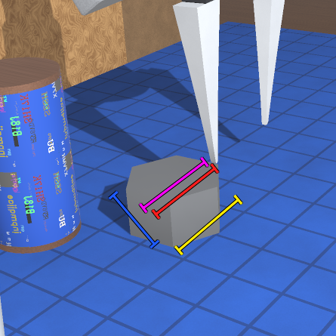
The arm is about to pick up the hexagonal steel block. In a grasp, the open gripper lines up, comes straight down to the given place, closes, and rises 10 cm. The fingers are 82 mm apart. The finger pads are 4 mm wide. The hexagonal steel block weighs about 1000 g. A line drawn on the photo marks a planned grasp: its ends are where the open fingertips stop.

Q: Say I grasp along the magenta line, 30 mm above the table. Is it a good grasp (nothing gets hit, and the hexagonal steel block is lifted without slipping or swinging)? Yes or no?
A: Yes
